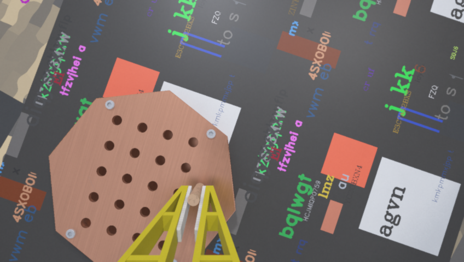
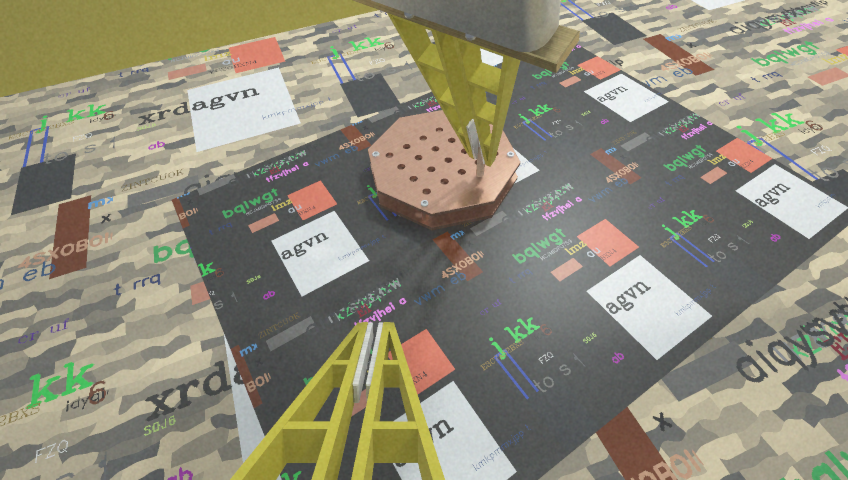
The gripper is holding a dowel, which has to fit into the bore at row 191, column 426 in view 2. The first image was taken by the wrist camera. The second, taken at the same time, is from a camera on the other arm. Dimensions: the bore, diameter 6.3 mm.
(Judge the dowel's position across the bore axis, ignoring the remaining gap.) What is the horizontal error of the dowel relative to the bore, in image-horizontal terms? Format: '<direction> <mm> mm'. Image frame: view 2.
right 38.6 mm
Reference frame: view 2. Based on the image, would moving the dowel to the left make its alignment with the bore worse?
No
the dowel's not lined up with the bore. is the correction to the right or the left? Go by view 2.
to the left
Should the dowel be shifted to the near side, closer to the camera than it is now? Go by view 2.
Yes
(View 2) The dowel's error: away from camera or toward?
Away from the camera.
